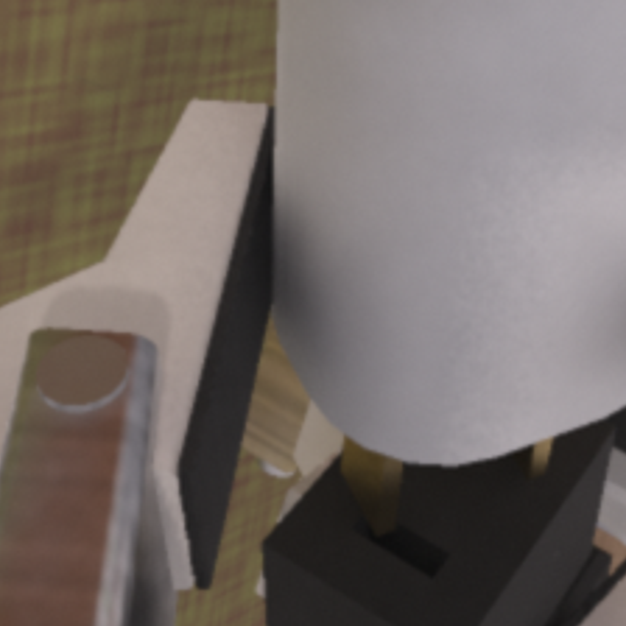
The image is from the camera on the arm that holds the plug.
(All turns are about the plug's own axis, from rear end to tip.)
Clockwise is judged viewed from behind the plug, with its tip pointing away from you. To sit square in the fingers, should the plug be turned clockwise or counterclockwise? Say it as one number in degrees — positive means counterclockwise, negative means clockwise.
-31

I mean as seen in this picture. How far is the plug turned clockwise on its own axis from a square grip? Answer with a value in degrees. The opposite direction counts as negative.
-31

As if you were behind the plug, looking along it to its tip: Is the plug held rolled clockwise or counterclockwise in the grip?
counterclockwise

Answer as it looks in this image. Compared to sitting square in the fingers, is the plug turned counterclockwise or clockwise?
counterclockwise
